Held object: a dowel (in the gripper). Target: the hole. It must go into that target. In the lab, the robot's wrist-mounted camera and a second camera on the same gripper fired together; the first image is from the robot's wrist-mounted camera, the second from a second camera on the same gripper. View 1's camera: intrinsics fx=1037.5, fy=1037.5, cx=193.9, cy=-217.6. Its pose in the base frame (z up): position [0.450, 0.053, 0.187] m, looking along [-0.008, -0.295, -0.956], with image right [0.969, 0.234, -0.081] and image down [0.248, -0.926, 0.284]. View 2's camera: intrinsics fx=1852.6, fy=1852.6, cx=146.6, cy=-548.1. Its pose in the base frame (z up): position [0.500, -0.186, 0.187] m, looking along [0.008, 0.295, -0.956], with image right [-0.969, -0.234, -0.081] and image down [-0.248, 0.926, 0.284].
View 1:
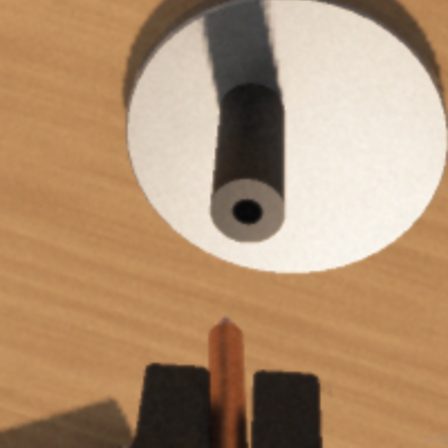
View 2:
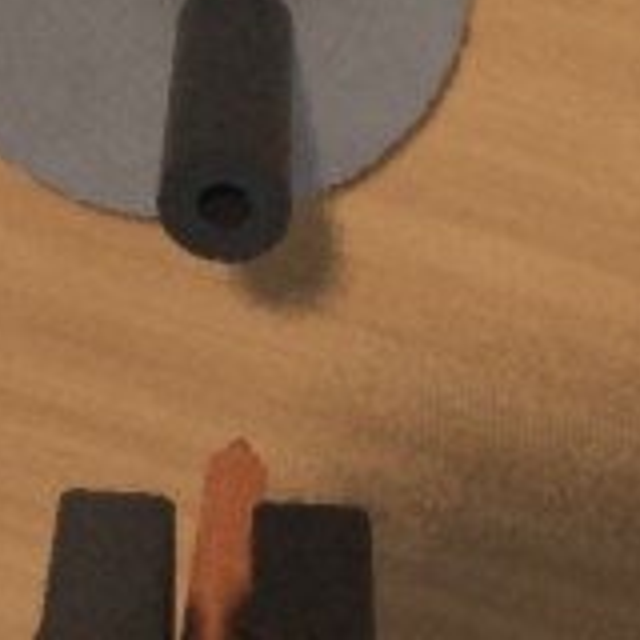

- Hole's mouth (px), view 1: (247, 211)
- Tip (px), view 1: (225, 320)
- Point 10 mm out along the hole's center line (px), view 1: (245, 253)
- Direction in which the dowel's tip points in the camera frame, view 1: [0.01, -0.29, 0.96]
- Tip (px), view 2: (240, 443)
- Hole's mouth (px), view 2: (224, 206)
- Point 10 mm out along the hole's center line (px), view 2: (219, 279)
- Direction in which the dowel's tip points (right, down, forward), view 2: [0.15, -0.28, 0.95]
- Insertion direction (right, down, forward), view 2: [0.08, -0.28, 0.96]
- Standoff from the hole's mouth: 26.6 mm
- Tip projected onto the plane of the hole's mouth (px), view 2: (249, 226)
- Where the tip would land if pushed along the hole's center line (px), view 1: (233, 200)

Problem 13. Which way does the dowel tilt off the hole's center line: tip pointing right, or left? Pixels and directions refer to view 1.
Left

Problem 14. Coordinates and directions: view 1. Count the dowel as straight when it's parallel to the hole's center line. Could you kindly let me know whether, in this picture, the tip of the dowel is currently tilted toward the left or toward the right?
The tip is tilted toward the left.

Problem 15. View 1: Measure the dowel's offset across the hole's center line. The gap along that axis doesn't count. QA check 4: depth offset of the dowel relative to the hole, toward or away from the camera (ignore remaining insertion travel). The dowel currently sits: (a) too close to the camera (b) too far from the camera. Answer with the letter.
a

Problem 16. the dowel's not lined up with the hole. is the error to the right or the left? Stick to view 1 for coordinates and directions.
to the left

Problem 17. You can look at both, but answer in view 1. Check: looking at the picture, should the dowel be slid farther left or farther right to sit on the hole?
Farther right
